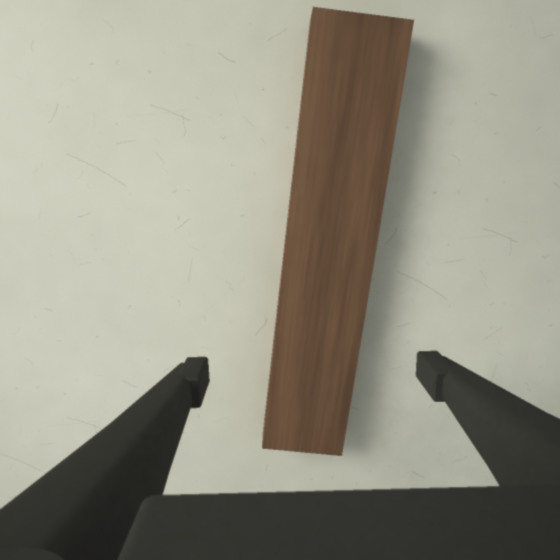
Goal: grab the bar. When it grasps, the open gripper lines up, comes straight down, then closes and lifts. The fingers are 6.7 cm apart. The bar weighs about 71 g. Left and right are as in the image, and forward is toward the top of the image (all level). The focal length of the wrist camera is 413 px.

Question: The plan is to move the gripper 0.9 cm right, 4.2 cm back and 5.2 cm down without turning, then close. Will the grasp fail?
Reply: Yes.
